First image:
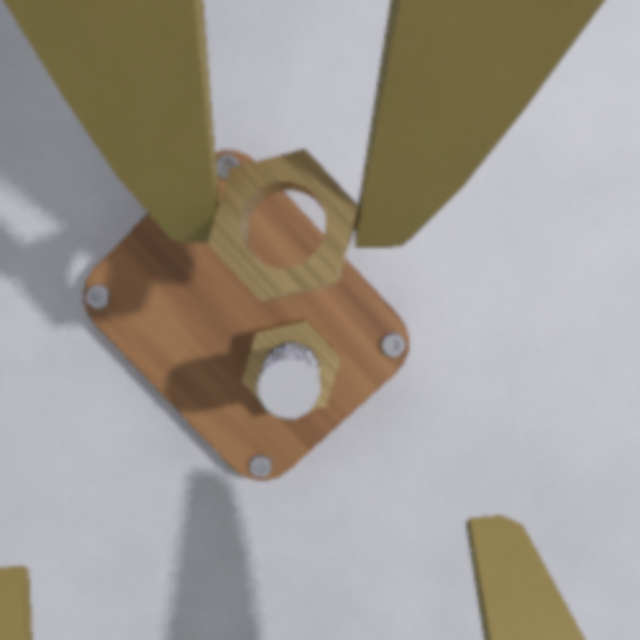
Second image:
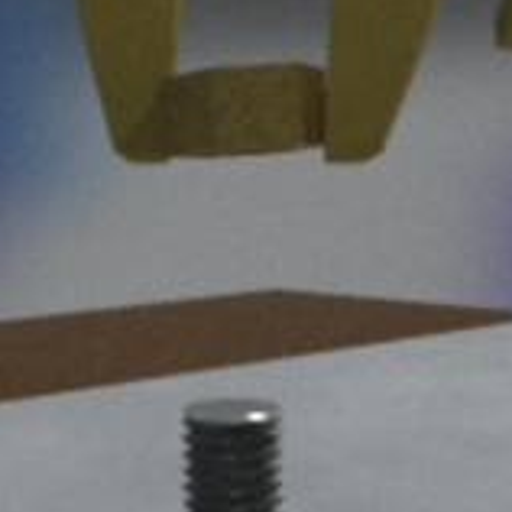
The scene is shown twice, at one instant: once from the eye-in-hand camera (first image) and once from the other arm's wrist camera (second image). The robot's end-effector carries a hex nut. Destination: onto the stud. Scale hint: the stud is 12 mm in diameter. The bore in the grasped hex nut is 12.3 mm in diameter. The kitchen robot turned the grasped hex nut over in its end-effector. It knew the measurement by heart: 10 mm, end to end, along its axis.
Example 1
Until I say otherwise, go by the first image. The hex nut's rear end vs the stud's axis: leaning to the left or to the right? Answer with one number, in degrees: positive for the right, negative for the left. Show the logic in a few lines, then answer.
Leading end at [287, 231]
10 mm back along its center line: [282, 225]
If it were straight, that would be at [286, 229]
The difference has a component of 3.9 px to the left
At about 7.0 px/mm, that's 3.9 / 7.0 = 0.6 mm
Its rear end leans asin(0.6 / 10) = 3° that way, so its leading end points to the right
Final answer: -3
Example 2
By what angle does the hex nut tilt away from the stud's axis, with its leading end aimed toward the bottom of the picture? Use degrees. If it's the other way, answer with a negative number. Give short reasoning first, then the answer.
Leading end at [287, 231]
10 mm back along its center line: [282, 225]
If it were straight, that would be at [286, 229]
The difference has a component of 4.5 px toward the top of the picture
At about 7.15 px/mm, that's 4.5 / 7.15 = 0.6 mm
Its rear end leans asin(0.6 / 10) = 3° that way, so its leading end points toward the bottom of the picture
Final answer: +3
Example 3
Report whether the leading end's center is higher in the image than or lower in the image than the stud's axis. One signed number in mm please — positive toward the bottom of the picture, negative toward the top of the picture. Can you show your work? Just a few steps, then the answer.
Leading end at [287, 231], stud at [288, 388]
Gap along the axis ≈ 28.6 mm
Pushed straight on, it lands at [291, 235]
Its miss has a component of 152.7 px toward the top of the picture
Scale that way ≈ 5.44 px/mm
Offset = 152.7 / 5.44 = 28.1 mm
Final answer: -28.1
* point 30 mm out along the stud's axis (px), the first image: [284, 413]
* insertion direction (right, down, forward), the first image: [0.08, -0.18, 0.98]
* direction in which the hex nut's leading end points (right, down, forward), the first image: [0.13, -0.12, 0.98]
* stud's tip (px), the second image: [232, 407]
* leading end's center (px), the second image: [245, 152]
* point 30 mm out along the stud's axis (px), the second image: [229, 144]
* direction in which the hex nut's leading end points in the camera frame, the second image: [0.07, 1.00, 0.06]
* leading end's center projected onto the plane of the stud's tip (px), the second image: [248, 368]
